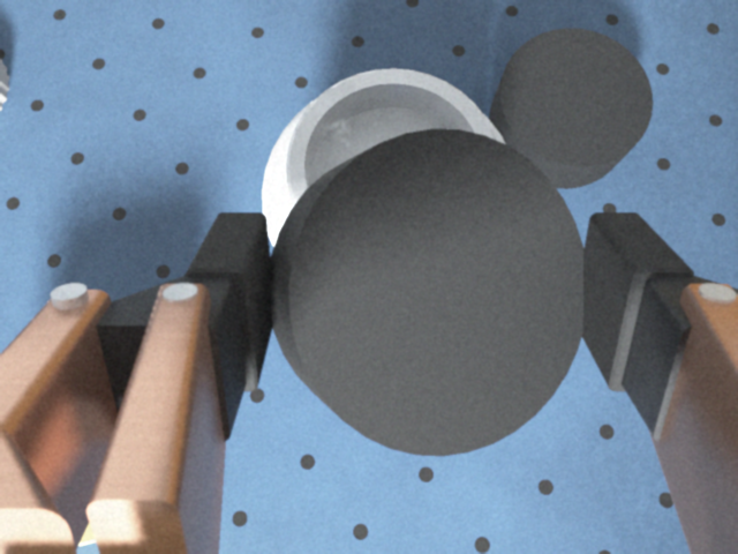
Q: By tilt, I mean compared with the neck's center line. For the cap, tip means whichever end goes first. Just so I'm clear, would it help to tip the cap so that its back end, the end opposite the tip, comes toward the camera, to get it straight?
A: No

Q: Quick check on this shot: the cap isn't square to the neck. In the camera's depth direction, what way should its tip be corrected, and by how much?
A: Toward the camera, 12°

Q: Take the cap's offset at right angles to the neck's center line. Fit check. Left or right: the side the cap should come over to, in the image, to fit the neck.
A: Left

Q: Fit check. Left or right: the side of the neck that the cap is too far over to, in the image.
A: Right

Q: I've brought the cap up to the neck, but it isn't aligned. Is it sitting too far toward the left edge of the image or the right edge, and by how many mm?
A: The right edge, 6.0 mm

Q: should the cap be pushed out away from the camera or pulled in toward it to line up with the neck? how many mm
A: pushed out away from the camera, 31.7 mm

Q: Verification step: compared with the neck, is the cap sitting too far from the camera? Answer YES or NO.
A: NO

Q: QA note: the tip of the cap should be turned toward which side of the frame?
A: Right

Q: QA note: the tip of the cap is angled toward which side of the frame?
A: Left

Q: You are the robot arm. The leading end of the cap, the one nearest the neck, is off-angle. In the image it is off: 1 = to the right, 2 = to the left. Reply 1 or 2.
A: 2
